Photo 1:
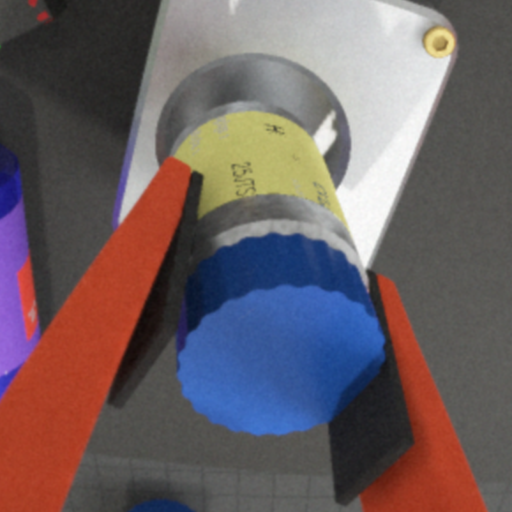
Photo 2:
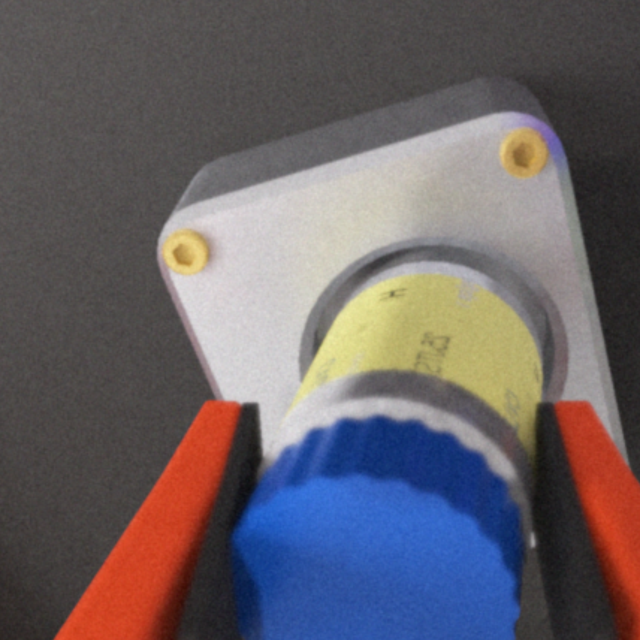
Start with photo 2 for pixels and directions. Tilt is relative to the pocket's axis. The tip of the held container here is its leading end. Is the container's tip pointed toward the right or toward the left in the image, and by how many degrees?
Toward the right, 8.4°
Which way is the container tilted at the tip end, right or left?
Right
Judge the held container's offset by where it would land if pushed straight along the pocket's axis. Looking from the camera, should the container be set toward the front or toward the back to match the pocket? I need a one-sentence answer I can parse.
It should be set toward the back.
